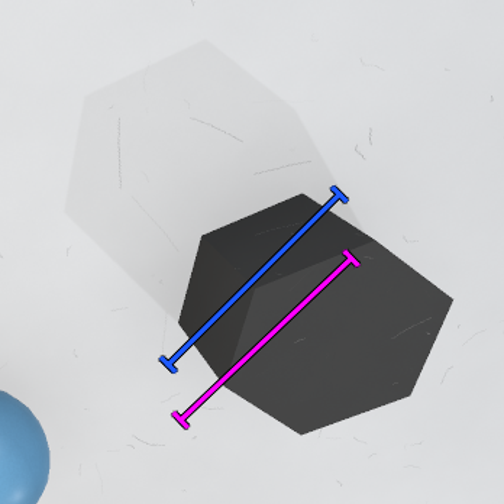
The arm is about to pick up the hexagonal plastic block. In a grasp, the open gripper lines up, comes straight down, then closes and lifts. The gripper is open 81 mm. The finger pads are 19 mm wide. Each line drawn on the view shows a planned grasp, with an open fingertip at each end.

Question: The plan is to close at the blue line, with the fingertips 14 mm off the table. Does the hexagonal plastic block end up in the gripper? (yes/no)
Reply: yes
